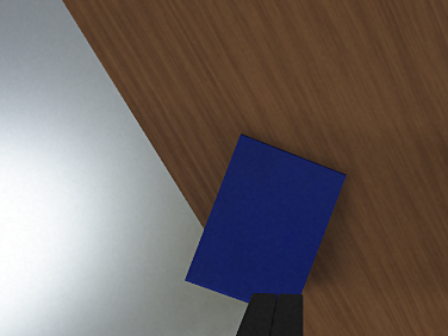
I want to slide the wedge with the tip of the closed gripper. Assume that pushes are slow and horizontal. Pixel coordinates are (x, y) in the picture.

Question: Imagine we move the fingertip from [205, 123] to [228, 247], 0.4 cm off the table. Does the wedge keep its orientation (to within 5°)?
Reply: No.
